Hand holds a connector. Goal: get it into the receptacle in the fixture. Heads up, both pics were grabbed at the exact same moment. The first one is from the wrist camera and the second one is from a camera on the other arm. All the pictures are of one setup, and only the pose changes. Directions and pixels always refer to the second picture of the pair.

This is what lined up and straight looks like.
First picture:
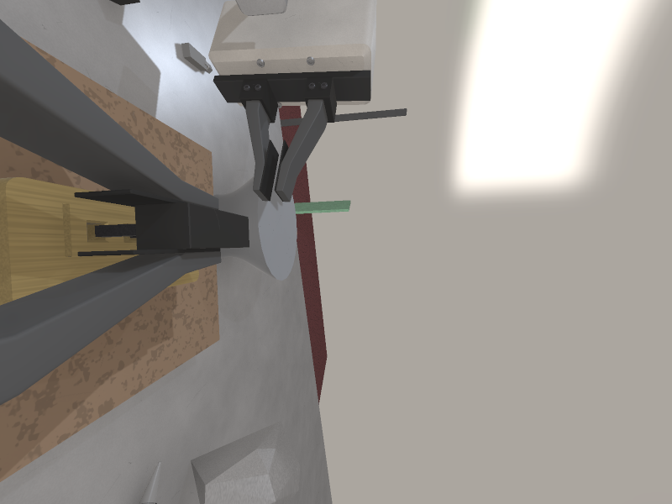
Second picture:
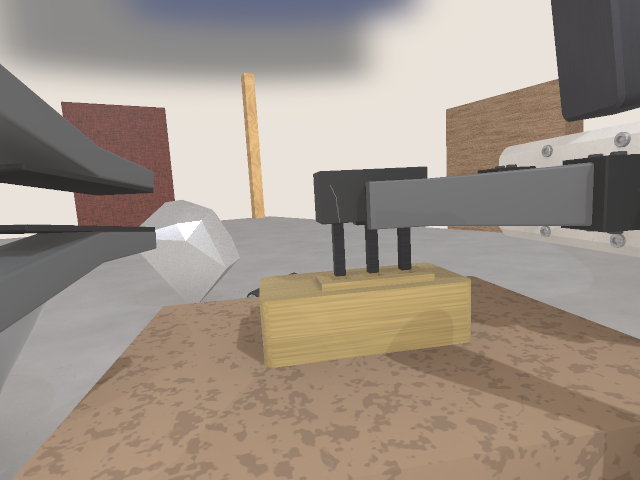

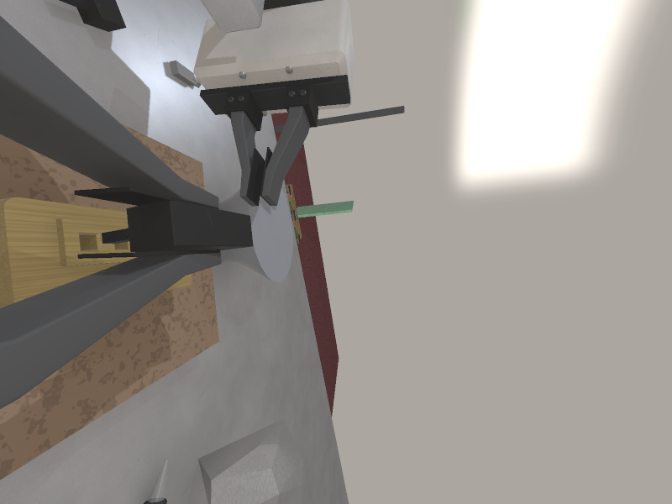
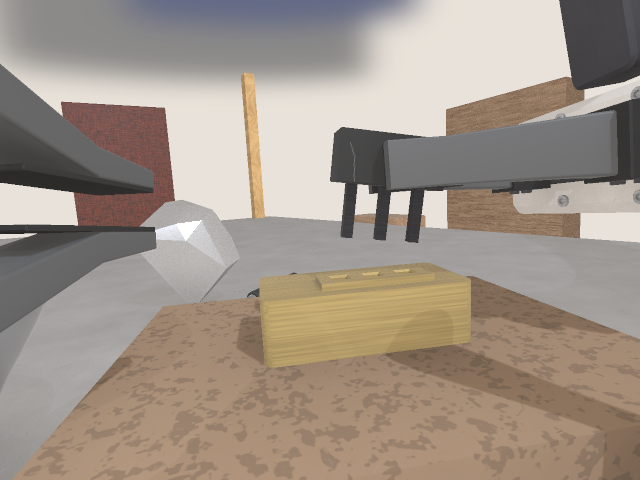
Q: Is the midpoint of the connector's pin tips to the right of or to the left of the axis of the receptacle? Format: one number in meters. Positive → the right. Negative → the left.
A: 0.0027
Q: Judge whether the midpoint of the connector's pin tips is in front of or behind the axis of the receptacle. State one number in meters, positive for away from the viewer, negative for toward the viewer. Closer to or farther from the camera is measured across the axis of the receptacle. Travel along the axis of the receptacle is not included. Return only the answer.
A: 0.0008
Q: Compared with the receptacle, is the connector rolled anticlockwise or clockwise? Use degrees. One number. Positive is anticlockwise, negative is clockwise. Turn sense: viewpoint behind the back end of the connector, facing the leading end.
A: -1
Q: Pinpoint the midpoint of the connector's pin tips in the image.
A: (379, 239)

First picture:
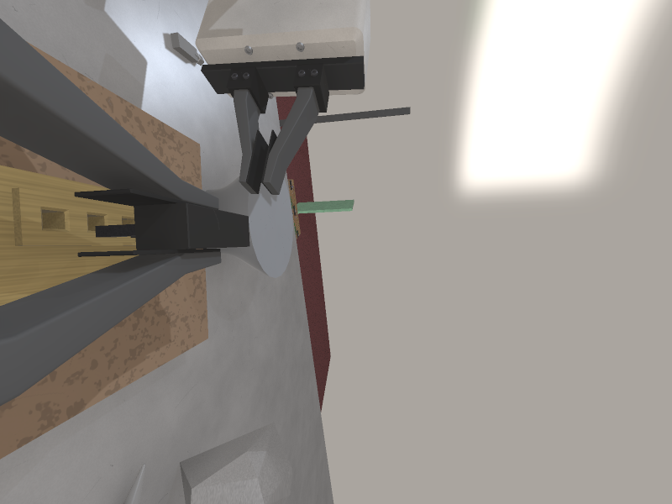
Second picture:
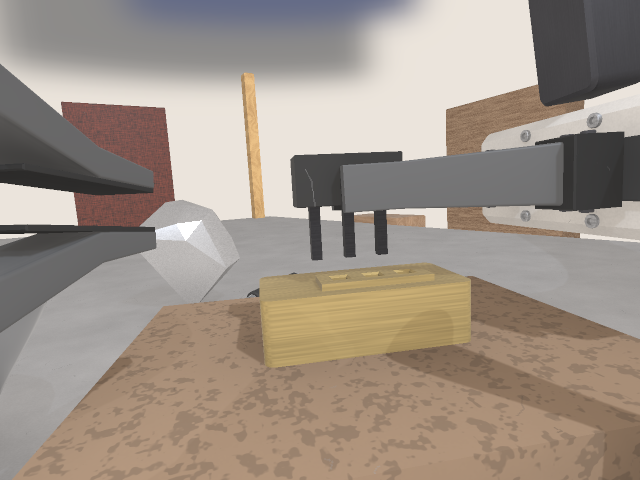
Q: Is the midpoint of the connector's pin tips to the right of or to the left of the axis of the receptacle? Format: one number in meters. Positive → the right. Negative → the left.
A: -0.0080
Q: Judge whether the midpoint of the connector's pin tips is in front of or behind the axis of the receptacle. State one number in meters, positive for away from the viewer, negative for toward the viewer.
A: 0.0014
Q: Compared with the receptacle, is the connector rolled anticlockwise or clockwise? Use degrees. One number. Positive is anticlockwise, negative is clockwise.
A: 1
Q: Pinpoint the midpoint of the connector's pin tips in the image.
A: (349, 256)

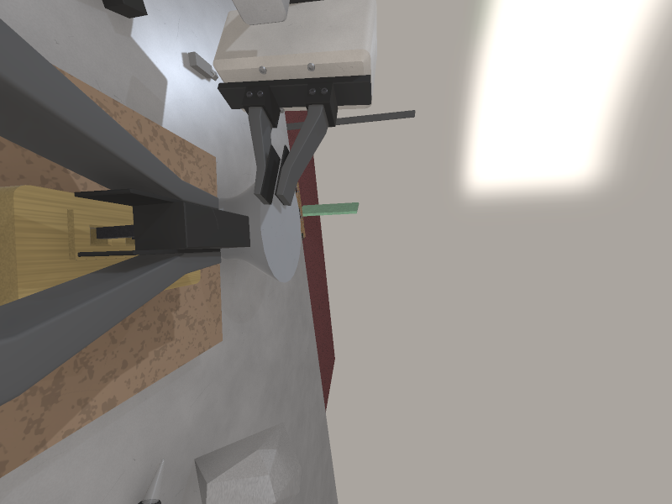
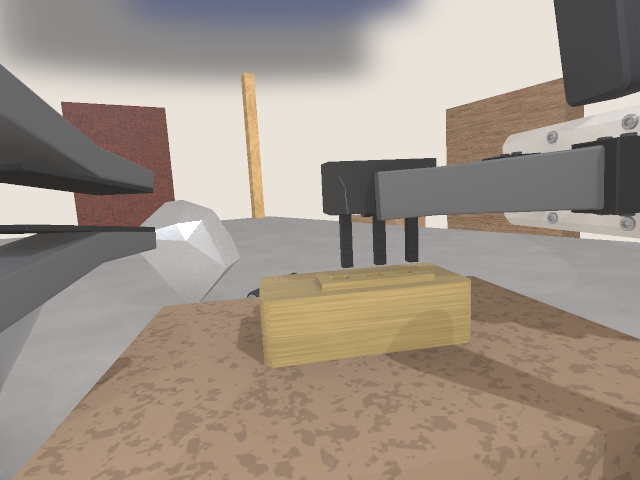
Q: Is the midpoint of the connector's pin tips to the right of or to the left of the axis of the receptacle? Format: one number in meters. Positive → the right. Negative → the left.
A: 0.0026
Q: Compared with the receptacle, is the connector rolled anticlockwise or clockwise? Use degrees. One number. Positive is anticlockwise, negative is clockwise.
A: 1
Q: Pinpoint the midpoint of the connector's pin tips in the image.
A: (379, 263)

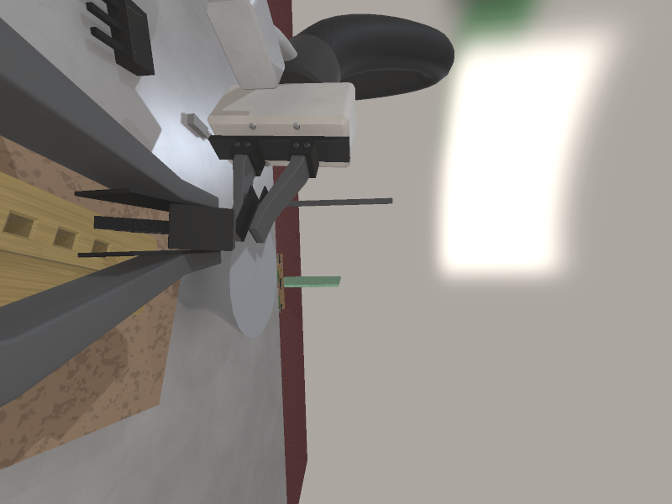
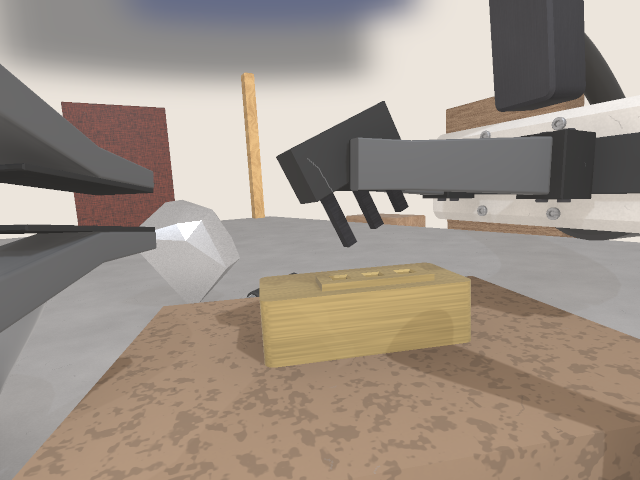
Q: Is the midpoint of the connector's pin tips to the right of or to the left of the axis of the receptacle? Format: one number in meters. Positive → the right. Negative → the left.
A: 0.0021
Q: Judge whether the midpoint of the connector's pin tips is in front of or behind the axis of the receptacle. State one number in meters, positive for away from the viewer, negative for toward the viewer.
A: -0.0035
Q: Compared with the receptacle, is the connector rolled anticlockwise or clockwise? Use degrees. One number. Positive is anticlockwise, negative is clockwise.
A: 17
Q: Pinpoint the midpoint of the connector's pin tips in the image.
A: (377, 226)
